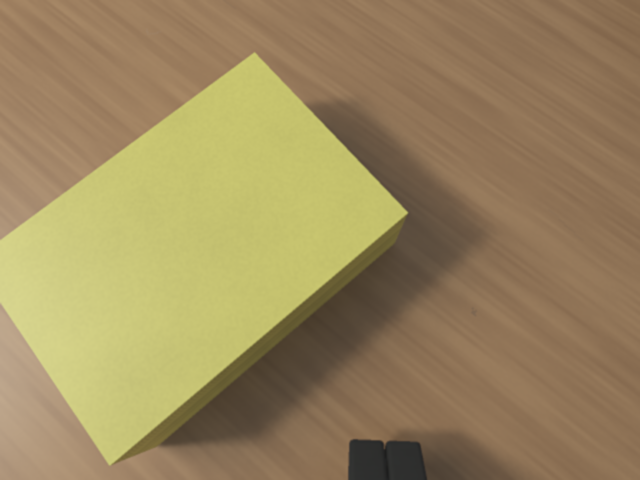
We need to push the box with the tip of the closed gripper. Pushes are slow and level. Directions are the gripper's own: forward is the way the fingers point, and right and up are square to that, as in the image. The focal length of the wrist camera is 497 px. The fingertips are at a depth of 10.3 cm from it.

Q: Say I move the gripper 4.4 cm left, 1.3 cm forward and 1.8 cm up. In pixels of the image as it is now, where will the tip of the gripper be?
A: [185, 352]

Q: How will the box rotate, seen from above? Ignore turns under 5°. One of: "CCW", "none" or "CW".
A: CW

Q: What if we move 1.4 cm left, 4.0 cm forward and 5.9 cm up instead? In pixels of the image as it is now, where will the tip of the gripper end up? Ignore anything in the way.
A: [325, 149]

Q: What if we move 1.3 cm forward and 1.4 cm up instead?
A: [381, 377]
